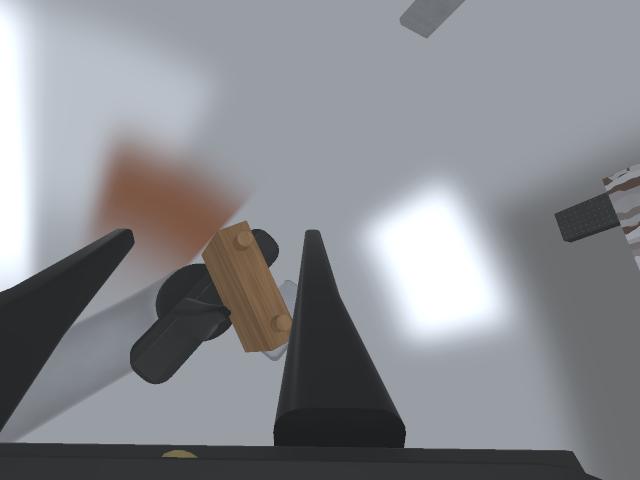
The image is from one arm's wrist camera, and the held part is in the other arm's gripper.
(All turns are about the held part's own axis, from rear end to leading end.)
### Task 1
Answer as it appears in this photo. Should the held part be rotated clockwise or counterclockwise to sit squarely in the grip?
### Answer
counterclockwise
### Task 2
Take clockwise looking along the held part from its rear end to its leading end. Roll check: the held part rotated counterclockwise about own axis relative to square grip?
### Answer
yes
